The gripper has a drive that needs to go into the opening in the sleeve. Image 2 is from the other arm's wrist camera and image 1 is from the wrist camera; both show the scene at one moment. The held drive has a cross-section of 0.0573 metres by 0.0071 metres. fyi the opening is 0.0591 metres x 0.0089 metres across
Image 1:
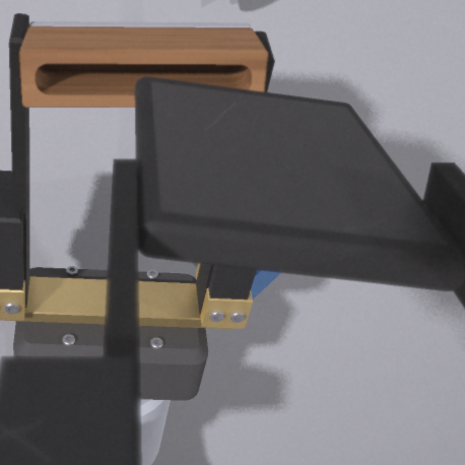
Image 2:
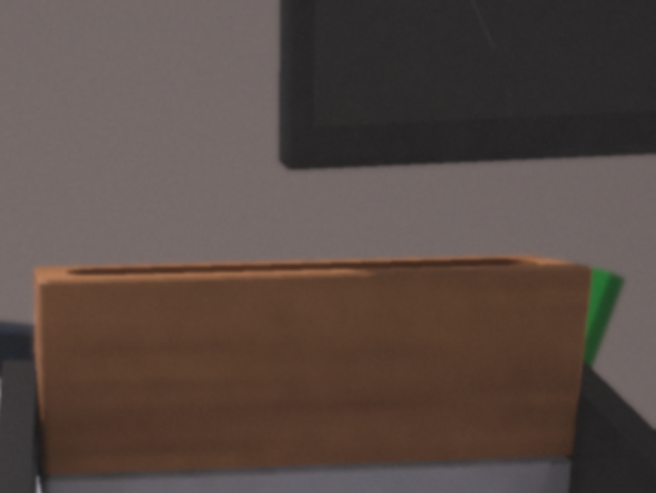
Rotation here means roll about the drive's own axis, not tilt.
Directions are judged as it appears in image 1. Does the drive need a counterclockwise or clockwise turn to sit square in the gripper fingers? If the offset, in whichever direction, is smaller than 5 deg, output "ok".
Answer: counterclockwise
